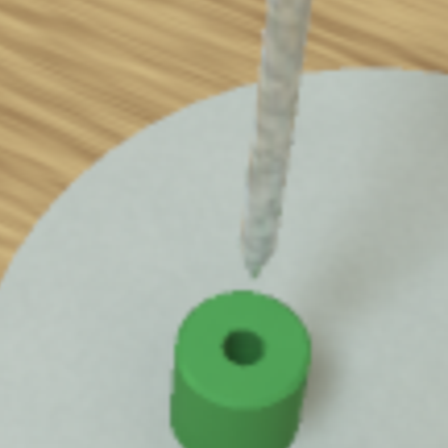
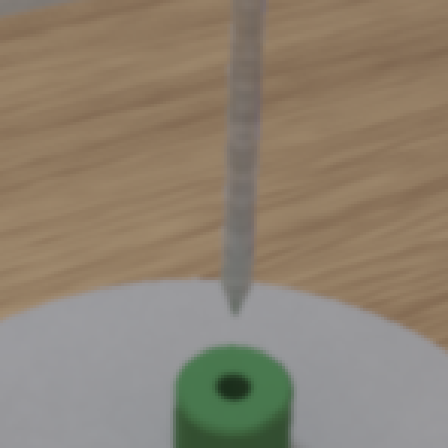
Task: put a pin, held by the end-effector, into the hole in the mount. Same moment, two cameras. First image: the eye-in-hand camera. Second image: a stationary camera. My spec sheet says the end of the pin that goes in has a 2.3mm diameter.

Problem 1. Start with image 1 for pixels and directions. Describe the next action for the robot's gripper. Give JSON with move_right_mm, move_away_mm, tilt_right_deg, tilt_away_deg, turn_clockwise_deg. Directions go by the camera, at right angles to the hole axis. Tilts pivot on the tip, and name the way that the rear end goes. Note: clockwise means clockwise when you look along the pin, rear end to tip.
{"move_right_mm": 0.0, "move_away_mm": 0.1, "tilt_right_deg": 0, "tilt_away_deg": 0, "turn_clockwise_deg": 0}
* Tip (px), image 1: (253, 277)
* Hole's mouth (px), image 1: (243, 346)
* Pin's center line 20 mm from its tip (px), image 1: (281, 62)
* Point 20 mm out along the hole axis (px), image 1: (269, 153)
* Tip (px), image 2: (235, 315)
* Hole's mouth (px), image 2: (233, 386)
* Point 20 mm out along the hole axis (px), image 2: (241, 201)
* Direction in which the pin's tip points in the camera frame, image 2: [-0.09, 0.70, 0.71]
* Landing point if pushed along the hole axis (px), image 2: (232, 386)
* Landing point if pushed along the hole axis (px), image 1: (243, 347)
